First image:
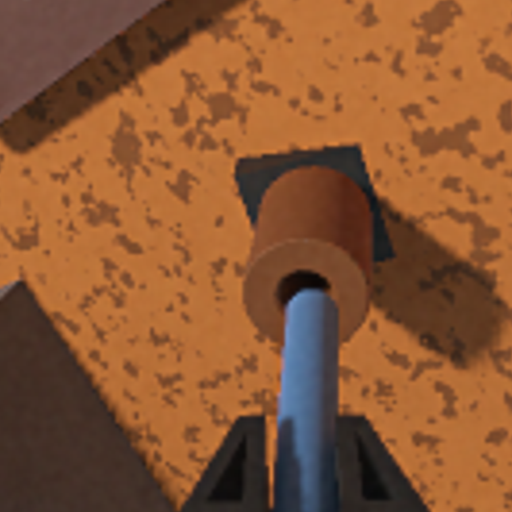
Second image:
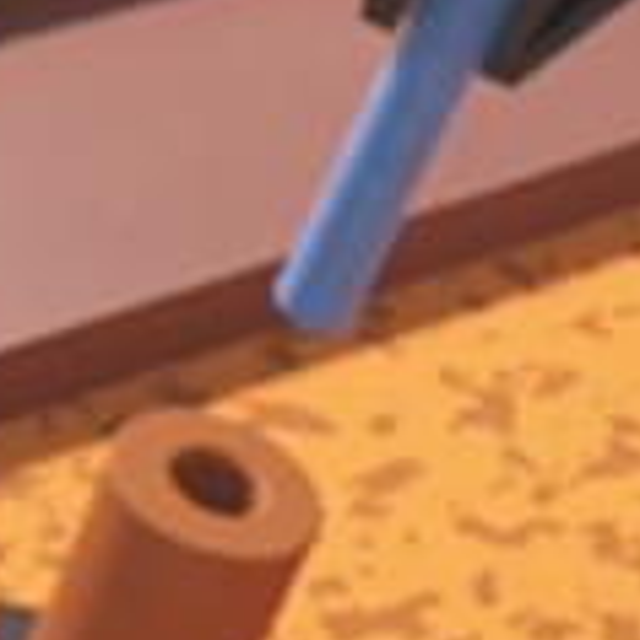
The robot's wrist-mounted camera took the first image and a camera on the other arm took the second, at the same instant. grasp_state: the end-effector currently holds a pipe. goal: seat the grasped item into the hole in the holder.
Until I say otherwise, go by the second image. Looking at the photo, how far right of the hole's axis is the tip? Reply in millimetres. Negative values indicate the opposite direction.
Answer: 1.5

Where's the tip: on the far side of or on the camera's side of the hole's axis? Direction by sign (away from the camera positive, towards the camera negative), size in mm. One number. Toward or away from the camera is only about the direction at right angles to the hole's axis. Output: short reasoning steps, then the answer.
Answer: The second image: tip at (313, 305), hole at (219, 481)
The first image: tip at (312, 312), hole at (305, 297)
Let g be the gap along the axis, d the offset away from the second image's camera, and s the offset to the right in the second image
s ≈ 1.5 mm
In the second image it looks 20.8 mm out along the axis: 0.8 g + 0.59 d = 20.8
In the first image it looks 2.3 mm out along the axis: 0.51 g - 0.86 d - 0.01 s = 2.3
Solving: g = 19.5 mm, d = 8.9 mm
=> 8.9

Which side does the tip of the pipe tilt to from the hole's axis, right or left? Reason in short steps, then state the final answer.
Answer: Tip at (313, 305)
30 mm back along its center line: (426, 77)
If it were straight, that would be at (418, 72)
The difference has a component of 9.7 px right
At about 10.11 px/mm, that's 9.7 / 10.11 = 1.0 mm
Its back end leans asin(1.0 / 30) = 2° that way, so its tip points left
=> Left

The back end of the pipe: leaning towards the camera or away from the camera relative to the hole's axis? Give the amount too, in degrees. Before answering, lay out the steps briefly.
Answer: If it were straight, the pipe would be seen about 58° from end-on
It's seen about 57° from end-on
Its back end leans 58 - 57 = 1° towards the camera, so its tip points away from the camera
=> 1 deg towards
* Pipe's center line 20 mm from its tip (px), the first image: (309, 385)
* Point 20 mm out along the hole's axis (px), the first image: (298, 358)
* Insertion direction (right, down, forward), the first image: [0.11, -0.33, 0.94]
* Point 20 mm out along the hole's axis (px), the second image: (283, 336)
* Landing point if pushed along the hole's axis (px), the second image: (251, 443)
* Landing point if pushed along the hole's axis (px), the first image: (318, 256)
